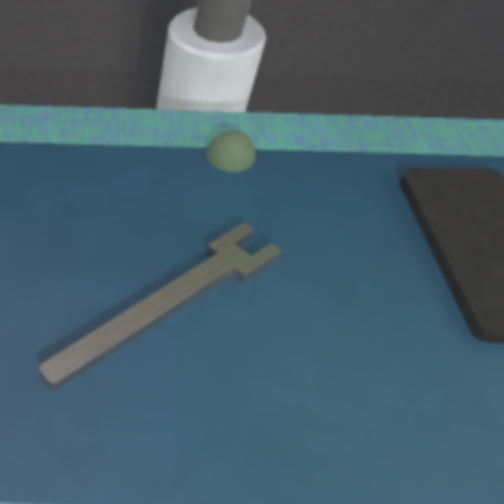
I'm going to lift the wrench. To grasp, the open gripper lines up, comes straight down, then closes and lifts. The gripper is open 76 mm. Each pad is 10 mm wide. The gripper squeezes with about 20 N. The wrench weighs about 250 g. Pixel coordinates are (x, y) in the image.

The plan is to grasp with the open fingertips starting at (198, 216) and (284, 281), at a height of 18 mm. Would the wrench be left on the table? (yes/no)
yes
